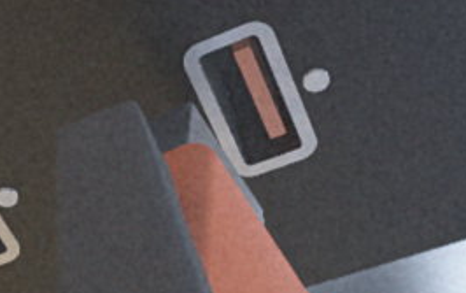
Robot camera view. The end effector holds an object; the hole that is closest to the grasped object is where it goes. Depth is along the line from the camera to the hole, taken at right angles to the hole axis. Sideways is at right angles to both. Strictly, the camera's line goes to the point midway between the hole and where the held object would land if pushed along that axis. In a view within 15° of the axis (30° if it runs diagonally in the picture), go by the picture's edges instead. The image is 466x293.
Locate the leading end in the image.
x=203, y=168
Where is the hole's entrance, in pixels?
x=251, y=103
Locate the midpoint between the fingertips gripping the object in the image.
x=180, y=278
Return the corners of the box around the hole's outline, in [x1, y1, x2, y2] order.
[196, 32, 304, 167]
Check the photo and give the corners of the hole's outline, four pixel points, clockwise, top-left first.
x=196, y=57, x=256, y=32, x=304, y=146, x=246, y=167
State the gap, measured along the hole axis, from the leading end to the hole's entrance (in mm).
6.3 mm
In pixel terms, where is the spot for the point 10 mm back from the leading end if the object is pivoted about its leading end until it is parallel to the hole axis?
x=218, y=248
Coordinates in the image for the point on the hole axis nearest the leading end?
x=263, y=146
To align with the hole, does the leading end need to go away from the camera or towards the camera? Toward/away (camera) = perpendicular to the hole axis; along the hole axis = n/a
Towards
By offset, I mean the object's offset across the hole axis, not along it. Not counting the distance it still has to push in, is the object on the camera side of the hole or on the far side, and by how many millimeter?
On the far side, 0.7 mm.
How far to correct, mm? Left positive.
-4.9 mm
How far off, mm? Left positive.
4.9 mm
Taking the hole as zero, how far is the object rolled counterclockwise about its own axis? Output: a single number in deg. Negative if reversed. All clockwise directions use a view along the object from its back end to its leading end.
9
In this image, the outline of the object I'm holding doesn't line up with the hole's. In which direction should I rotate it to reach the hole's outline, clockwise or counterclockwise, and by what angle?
Clockwise, 9°.
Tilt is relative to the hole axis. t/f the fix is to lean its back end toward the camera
false
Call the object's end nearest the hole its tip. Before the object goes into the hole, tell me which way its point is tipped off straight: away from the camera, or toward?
Away
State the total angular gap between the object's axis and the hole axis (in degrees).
10°
